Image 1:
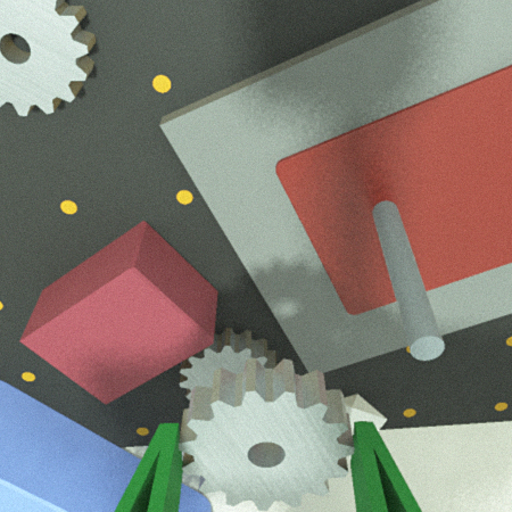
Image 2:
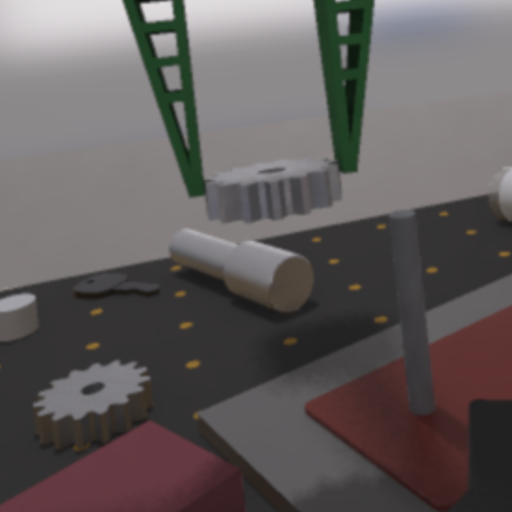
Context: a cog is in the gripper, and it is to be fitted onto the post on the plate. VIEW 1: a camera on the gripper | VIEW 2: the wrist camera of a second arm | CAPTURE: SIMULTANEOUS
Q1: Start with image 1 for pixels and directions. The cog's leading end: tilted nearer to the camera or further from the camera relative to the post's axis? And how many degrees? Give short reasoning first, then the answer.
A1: Leading end at (266, 420)
10 mm back along its center line: (266, 459)
If it were straight, that would be at (266, 462)
The difference has a component of 2.4 px nearer to the camera
At about 3.2 px/mm, that's 2.4 / 3.2 = 0.7 mm
Its rear end leans asin(0.7 / 10) = 4° that way, so its leading end points further from the camera
So: Further, 4 degrees

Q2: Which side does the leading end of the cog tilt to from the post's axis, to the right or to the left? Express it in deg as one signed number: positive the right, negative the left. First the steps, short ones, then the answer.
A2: Leading end at (266, 420)
10 mm back along its center line: (266, 459)
If it were straight, that would be at (266, 462)
The difference has a component of 0.6 px to the right
At about 5.04 px/mm, that's 0.6 / 5.04 = 0.1 mm
Its rear end leans asin(0.1 / 10) = 1° that way, so its leading end points to the left
So: -1

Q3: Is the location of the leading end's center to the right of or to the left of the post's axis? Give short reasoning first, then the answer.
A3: Leading end at (266, 420), post at (427, 348)
Gap along the axis ≈ 10.6 mm
Pushed straight on, it lands at (265, 382)
Its miss has a component of 164.8 px to the left
Scale that way ≈ 4.58 px/mm
Offset = 164.8 / 4.58 = 36.0 mm
So: Left

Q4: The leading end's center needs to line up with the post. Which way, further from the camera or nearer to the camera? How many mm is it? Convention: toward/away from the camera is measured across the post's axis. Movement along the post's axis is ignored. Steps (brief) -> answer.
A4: Image 1: leading end at (266, 420), post at (427, 348)
Image 2: leading end at (275, 205), post at (401, 213)
Let g be the gap along the axis, d the offset away from image 1's camera, and s the offset to the right in image 1
s ≈ -36.0 mm
In image 1 it looks 6.1 mm out along the axis: 0.73 g + 0.67 d + 0.12 s = 6.1
In image 2 it looks 5.1 mm out along the axis: 0.96 g - 0.27 d + 0.11 s = 5.1
Solving: g = 10.6 mm, d = 4.0 mm
So: Nearer, 4.0 mm
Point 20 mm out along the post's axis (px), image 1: (450, 424)
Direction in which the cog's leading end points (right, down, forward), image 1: [-0.01, -0.51, 0.86]
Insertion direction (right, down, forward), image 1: [-0.01, -0.57, 0.82]
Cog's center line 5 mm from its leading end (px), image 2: (273, 185)
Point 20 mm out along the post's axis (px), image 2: (394, 142)
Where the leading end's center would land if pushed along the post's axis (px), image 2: (280, 246)
